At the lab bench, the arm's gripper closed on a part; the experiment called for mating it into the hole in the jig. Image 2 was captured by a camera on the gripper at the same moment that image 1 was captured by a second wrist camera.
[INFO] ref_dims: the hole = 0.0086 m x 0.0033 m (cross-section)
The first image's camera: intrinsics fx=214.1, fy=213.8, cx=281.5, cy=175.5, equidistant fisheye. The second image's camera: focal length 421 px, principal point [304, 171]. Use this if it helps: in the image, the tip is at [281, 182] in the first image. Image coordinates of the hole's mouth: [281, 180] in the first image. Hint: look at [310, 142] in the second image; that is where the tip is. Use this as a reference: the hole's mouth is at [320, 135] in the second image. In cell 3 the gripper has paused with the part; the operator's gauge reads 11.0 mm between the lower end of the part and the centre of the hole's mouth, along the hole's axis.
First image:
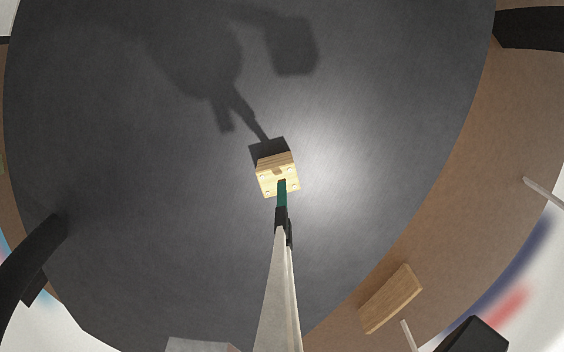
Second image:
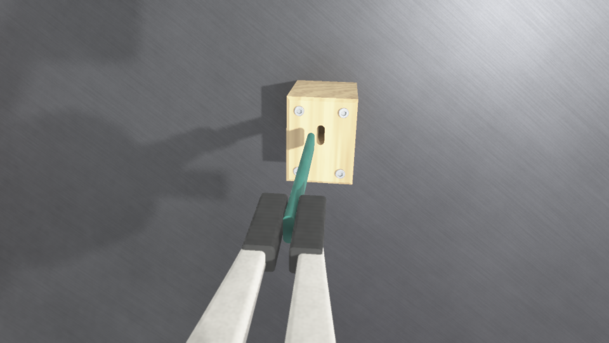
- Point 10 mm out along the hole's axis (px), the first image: [282, 185]
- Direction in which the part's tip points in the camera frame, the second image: [0.10, -0.40, 0.91]
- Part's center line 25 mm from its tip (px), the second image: [304, 167]
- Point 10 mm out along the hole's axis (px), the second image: [318, 142]

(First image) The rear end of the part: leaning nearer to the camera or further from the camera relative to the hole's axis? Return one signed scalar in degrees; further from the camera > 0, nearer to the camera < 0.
0
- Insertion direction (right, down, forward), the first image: [-0.04, -0.40, 0.92]
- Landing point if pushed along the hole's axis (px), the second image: [313, 134]

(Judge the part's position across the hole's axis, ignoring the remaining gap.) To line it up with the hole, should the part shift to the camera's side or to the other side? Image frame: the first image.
the other side

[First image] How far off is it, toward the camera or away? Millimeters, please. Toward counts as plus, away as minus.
+3.1 mm
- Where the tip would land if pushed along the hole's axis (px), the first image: [281, 177]
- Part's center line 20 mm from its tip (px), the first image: [281, 193]

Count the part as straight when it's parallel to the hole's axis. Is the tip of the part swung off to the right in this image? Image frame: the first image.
Yes.

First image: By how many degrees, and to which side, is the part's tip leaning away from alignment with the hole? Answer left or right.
2 degrees, right
